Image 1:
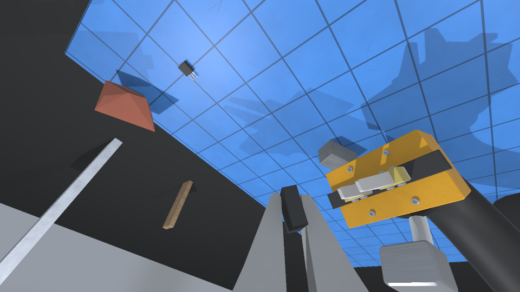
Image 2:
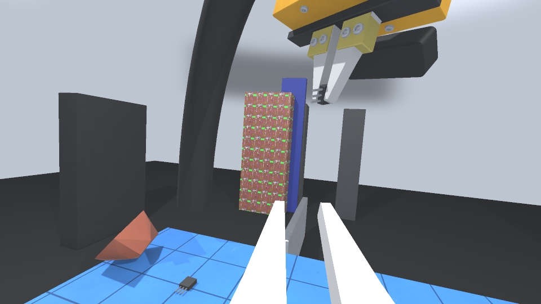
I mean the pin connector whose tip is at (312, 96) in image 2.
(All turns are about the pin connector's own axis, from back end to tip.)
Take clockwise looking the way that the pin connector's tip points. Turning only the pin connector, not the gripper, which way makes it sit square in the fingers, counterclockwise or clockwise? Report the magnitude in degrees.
Clockwise, 14°
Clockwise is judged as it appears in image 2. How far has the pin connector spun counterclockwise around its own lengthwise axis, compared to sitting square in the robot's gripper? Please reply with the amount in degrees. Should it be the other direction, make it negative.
-14
